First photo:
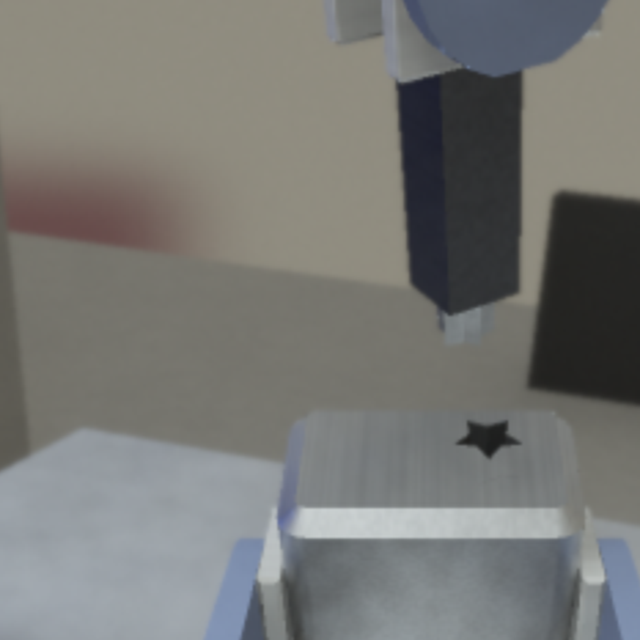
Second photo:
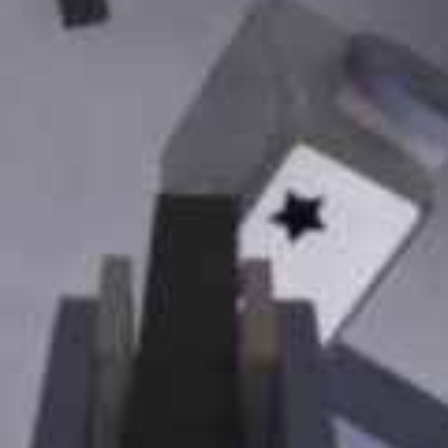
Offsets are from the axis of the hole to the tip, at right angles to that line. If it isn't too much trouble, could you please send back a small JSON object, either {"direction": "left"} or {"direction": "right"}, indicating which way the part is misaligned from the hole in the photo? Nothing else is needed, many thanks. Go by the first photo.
{"direction": "left"}
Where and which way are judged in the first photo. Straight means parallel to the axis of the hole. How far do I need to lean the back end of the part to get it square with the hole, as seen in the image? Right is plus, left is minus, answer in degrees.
3°
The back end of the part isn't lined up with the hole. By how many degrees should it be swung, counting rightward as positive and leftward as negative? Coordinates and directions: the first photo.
+3°
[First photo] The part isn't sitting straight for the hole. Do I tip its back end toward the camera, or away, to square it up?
Toward
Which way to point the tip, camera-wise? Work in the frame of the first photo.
Away from the camera.
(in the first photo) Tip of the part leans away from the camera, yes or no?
No
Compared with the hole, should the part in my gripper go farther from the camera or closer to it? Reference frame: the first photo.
It should go closer to the camera.
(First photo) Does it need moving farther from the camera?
No.
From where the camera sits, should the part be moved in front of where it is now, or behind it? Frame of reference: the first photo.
in front
